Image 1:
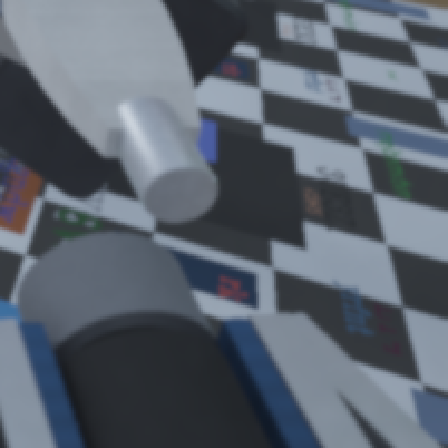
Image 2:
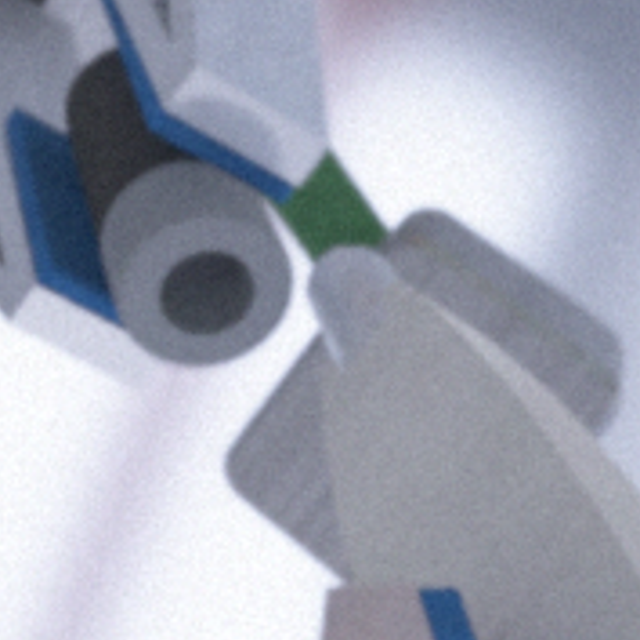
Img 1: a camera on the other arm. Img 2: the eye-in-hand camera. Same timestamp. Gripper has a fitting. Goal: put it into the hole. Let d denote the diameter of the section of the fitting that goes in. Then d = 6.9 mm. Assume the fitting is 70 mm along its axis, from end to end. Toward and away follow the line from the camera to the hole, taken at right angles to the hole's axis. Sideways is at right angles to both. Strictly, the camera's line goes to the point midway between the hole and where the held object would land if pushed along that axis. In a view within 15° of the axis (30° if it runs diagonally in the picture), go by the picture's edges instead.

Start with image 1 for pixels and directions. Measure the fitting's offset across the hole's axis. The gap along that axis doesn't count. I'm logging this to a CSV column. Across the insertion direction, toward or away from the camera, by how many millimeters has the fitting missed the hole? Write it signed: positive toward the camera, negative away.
1.9

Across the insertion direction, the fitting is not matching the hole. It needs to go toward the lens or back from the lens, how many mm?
Back from the lens, 1.9 mm.

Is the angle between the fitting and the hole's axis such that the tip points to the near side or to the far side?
near side

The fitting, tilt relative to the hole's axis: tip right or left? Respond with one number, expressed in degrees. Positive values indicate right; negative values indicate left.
0
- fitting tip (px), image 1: (180, 195)
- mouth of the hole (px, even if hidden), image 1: (97, 287)
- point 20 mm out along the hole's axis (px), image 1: (40, 145)
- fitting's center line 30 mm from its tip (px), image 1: (90, 28)
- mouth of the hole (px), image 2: (207, 293)
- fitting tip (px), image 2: (347, 284)
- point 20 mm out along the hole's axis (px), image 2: (265, 446)
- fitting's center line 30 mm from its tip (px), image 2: (480, 524)
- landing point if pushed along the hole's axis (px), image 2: (329, 251)
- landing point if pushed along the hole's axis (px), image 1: (202, 235)
